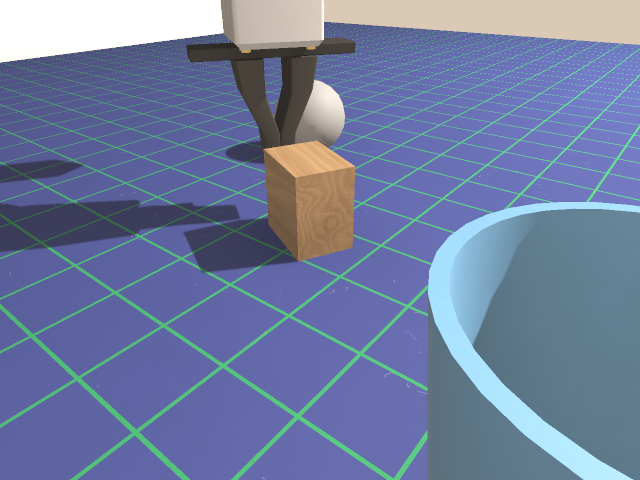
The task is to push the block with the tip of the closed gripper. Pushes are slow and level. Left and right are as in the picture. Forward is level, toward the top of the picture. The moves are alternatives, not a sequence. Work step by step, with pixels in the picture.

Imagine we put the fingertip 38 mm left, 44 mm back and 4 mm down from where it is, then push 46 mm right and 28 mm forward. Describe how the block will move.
Center of mass: (308, 198)
Path: (201, 196) to (290, 175)
Looking along the push, its line passes 21 mm left of the center of mass.
Pushing on the left turns it clockwise.
Answer: It slides, and turns clockwise by about 40° (seen from above).

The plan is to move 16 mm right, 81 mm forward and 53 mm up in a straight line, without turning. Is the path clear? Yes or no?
Path of the gripper's tip: (278, 159) to (305, 47)
Height above the table: 34 mm to 87 mm
Nothing is in the way.
Answer: Yes

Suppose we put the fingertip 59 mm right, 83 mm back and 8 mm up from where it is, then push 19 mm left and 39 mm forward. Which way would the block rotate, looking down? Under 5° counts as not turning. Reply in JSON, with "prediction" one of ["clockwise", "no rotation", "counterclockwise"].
Center of mass: (308, 198)
Path: (394, 207) to (348, 174)
Looking along the push, its line passes 15 mm right of the center of mass.
Pushing on the right turns it counterclockwise.
Answer: {"prediction": "counterclockwise"}
